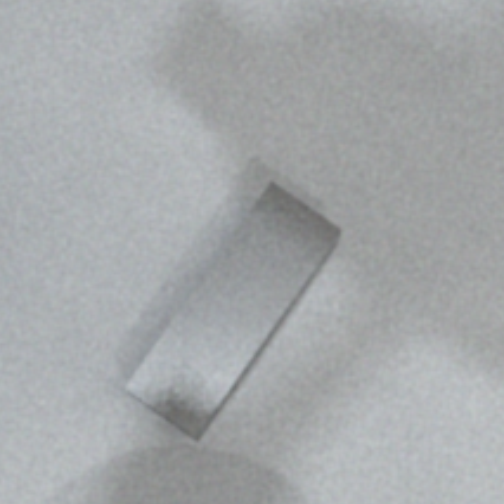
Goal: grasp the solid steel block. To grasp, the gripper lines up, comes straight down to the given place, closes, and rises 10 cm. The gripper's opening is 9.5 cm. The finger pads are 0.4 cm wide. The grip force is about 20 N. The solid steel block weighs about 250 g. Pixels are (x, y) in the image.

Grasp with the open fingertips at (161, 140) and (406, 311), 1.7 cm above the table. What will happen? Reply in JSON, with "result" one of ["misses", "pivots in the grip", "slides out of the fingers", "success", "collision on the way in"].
{"result": "misses"}
